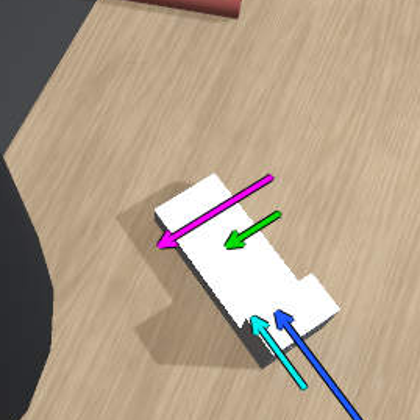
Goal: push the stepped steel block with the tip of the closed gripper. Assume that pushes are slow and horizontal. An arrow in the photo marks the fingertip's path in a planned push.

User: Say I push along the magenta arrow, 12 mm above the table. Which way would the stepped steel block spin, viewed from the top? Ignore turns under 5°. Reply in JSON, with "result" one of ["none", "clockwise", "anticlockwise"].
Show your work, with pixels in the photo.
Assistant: The push goes from (270, 177) to (160, 245).
In the photo, it goes mostly left.
The center of mass is at (249, 279).
The push's line passes above the center of mass.
Pushing left, above the center of mass, turns it counterclockwise.
Answer: {"result": "anticlockwise"}
